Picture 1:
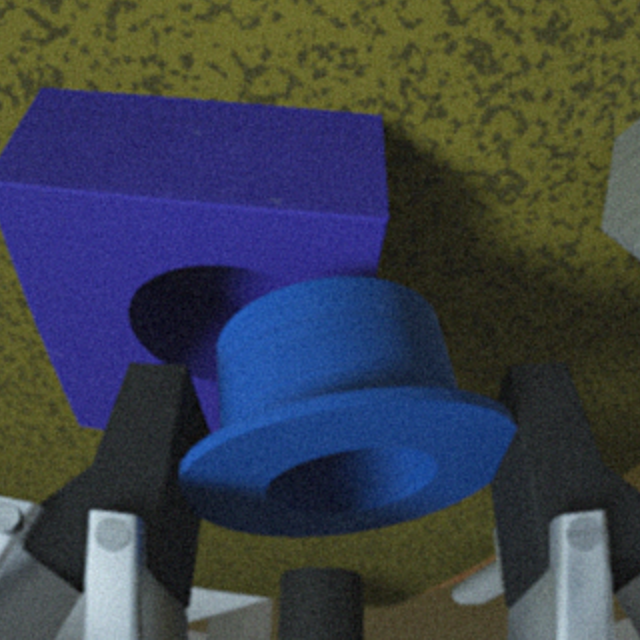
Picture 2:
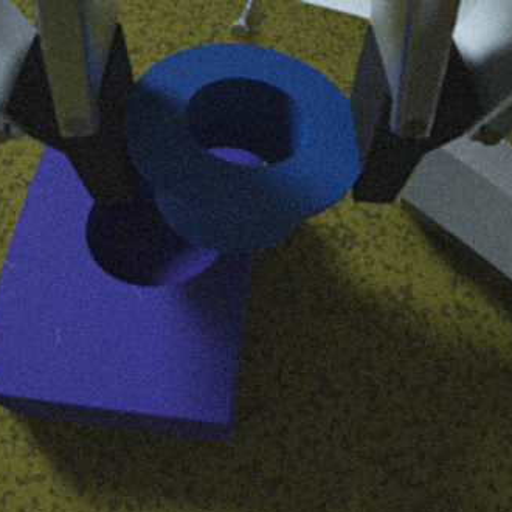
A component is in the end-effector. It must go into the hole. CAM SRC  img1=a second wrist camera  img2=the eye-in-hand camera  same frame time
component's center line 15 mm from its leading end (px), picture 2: (240, 148)
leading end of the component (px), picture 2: (230, 187)
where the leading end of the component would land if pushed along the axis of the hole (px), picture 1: (329, 317)

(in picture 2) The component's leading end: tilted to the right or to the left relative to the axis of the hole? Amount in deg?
9° left

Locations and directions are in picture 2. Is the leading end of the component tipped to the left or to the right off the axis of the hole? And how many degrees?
9° left
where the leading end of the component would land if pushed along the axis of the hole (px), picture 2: (230, 202)
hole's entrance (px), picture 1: (228, 332)
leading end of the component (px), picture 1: (328, 348)
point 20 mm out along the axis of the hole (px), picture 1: (215, 430)
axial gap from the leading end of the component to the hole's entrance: 6.5 mm
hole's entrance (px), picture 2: (157, 220)

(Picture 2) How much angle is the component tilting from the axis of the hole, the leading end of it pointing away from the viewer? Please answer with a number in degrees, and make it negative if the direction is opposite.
2

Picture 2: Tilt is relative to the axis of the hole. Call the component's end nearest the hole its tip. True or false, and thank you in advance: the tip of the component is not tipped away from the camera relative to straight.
False

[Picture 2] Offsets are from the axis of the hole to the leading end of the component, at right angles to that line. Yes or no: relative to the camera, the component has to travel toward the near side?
Yes

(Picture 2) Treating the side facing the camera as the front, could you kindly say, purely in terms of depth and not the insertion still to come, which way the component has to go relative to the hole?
Toward the front
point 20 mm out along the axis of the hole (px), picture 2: (144, 171)

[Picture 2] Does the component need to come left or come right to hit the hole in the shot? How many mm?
Left, 18.9 mm
